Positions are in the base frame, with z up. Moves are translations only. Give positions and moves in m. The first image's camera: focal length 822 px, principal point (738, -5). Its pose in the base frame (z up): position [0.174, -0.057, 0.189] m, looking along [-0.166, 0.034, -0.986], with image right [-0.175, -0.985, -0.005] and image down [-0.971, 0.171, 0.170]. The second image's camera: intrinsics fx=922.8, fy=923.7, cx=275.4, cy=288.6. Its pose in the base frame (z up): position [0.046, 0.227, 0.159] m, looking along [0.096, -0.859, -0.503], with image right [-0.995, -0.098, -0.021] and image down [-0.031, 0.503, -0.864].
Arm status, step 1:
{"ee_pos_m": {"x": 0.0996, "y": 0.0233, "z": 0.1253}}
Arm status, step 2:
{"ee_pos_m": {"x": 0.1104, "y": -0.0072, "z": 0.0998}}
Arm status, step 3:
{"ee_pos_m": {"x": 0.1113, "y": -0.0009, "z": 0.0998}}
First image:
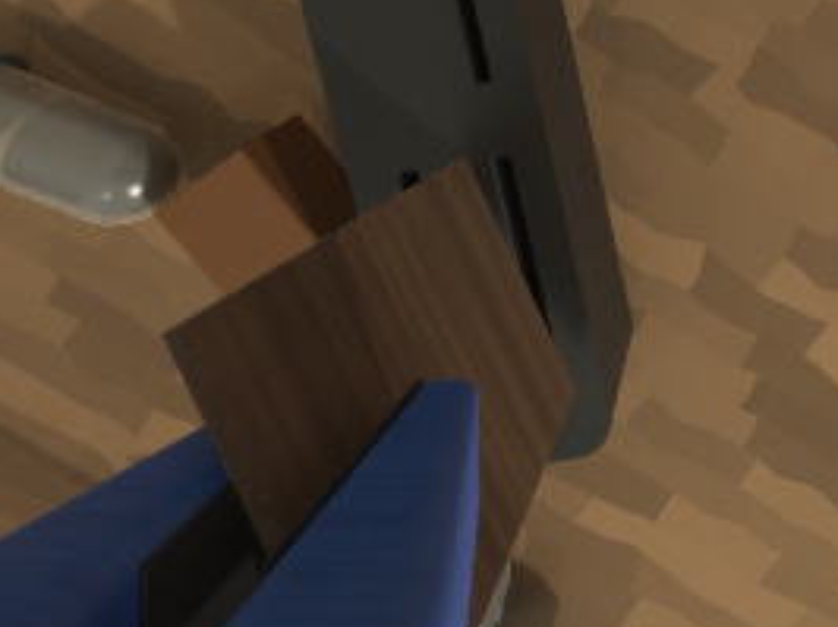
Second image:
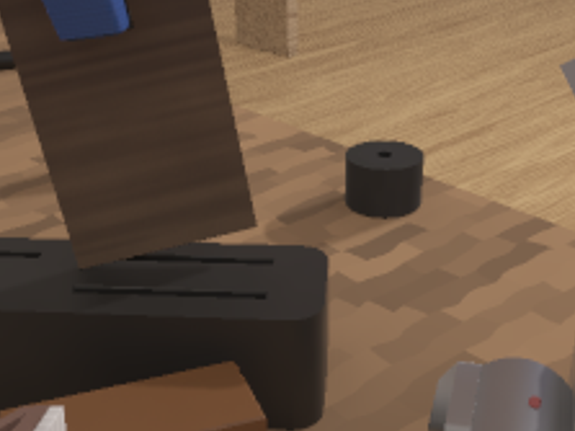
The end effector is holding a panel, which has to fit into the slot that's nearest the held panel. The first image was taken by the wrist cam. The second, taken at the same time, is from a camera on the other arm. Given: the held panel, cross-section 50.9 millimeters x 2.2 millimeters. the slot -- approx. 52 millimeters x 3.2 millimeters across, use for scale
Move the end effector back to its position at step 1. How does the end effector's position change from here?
{"x": -0.0117, "y": 0.0242, "z": 0.0255}
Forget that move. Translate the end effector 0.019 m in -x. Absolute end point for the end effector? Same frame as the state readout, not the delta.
{"x": 0.0923, "y": -0.0009, "z": 0.0998}
